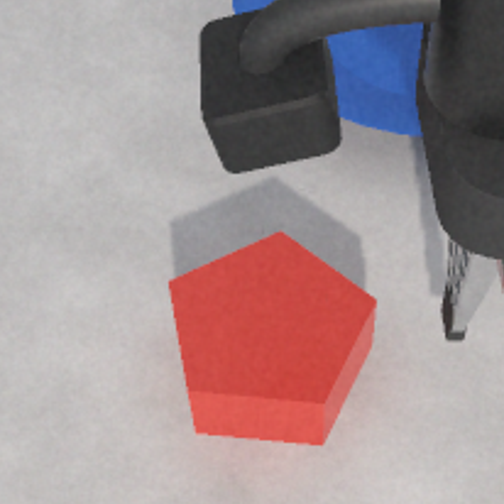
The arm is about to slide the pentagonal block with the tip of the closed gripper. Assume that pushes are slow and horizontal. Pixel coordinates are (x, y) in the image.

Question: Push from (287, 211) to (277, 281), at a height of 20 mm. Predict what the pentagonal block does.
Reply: It slides along with almost no turn.
